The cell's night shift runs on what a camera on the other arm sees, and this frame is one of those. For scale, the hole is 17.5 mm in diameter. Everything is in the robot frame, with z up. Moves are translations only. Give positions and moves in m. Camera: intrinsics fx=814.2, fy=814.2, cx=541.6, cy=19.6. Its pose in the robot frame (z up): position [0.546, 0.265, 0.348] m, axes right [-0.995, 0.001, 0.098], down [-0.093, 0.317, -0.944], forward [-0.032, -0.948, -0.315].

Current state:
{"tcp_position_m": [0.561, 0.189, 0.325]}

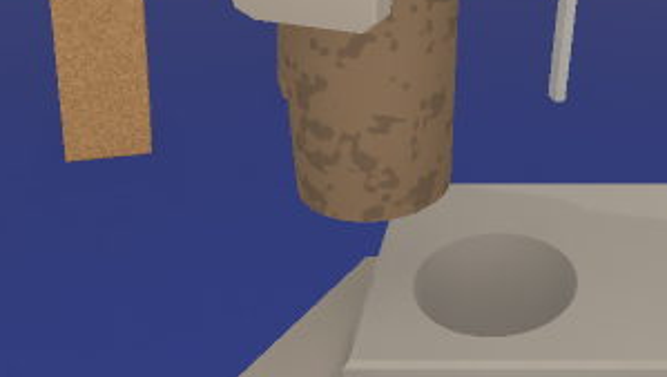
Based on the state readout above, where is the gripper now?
[0.561, 0.189, 0.325]
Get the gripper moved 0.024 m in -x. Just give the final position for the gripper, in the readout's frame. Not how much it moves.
[0.537, 0.189, 0.325]
